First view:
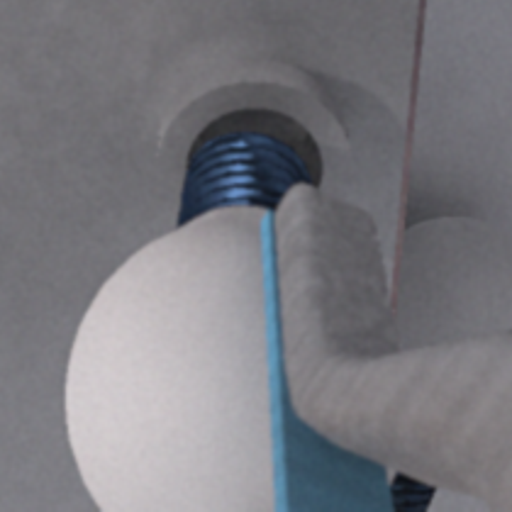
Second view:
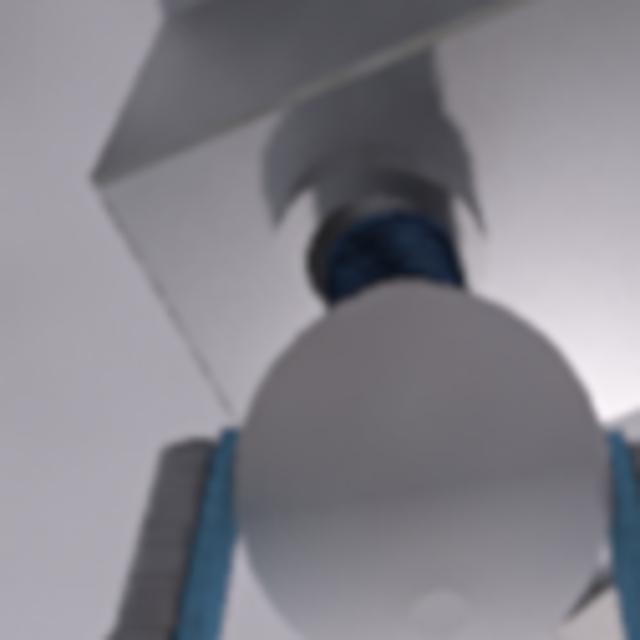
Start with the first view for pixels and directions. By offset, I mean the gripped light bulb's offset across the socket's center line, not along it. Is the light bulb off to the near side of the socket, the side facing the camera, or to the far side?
far
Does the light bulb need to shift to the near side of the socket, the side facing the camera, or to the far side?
near
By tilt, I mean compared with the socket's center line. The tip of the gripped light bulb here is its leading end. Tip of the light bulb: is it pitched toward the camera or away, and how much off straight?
Toward, 4°
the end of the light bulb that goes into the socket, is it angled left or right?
right
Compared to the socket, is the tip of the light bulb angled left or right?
Right.
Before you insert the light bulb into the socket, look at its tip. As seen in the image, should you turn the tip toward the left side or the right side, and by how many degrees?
The left side, 3 degrees
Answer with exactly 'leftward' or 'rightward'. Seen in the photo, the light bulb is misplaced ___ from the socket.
leftward
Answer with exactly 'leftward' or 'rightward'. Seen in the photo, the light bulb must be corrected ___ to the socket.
rightward
